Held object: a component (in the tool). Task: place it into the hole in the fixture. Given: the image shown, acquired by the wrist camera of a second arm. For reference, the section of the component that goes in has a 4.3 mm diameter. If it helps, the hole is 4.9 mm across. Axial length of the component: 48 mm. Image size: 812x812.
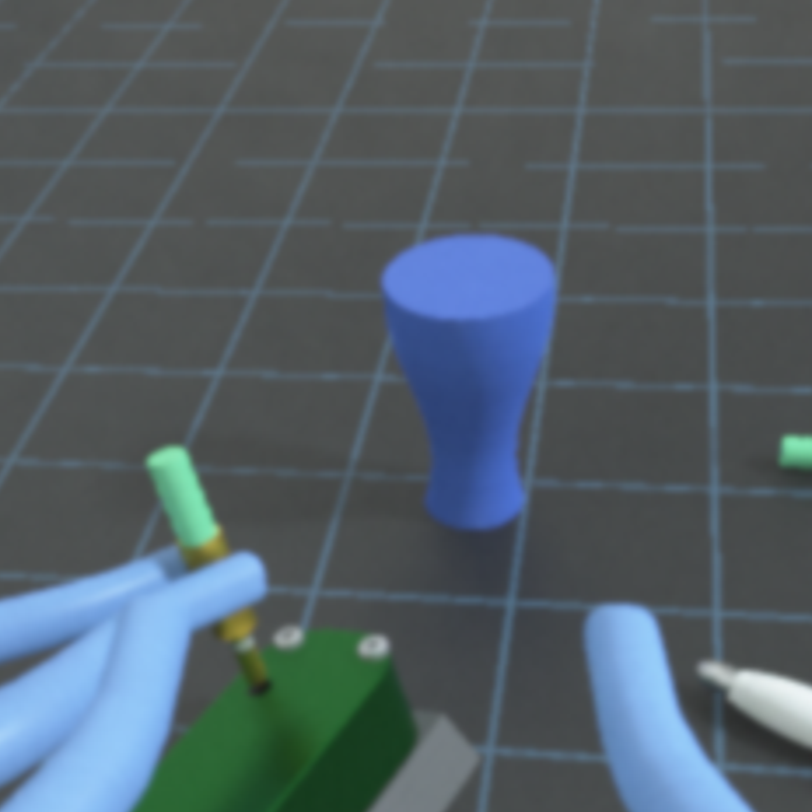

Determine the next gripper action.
Tilt the component's rear end 2 deg left, pivoting on its tip. Move the component 1.7 mm towards the camera. Then slide it straight in.
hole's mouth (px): (260, 688)
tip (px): (256, 679)
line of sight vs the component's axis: 59 deg
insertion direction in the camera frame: [0.29, 0.76, 0.58]
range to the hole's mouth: 25.9 cm
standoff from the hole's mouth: 1.1 mm
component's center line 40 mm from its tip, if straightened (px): (174, 501)
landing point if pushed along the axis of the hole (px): (258, 683)
